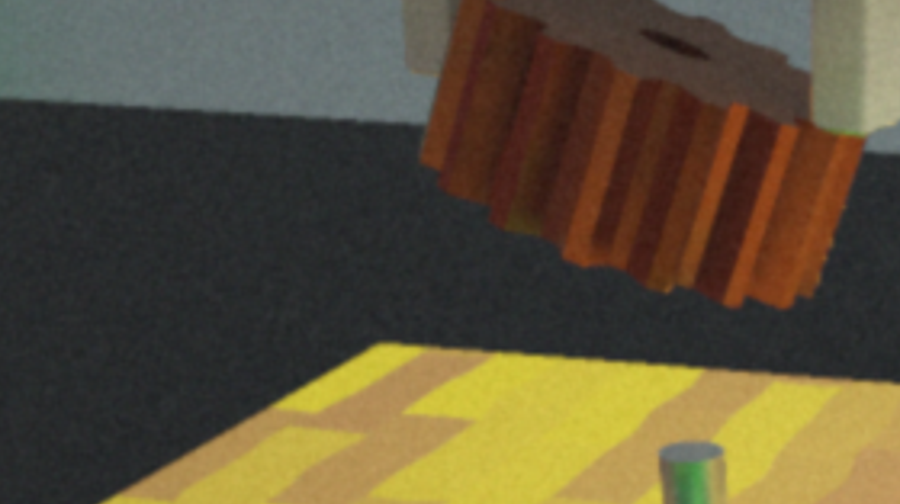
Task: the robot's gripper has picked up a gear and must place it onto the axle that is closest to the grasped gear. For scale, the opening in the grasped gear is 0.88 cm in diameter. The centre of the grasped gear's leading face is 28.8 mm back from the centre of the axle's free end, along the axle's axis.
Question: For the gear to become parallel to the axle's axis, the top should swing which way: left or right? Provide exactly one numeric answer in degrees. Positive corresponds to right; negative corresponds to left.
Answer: -21
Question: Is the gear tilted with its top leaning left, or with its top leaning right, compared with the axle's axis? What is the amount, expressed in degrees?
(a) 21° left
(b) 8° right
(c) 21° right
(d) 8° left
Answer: c
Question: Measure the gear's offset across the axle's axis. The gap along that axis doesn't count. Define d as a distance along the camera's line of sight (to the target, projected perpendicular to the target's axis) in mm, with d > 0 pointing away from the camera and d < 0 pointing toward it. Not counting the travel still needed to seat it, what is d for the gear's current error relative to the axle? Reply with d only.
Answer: 4
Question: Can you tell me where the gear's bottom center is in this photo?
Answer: [623, 218]
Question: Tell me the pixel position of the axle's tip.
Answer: [691, 451]
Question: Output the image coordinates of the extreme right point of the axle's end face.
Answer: [724, 449]
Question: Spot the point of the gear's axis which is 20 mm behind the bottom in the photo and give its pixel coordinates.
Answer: [670, 60]
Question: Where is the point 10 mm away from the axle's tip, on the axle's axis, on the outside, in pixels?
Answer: [685, 375]
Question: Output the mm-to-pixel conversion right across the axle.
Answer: 8.0
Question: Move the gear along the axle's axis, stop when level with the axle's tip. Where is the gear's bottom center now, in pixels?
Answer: [642, 443]
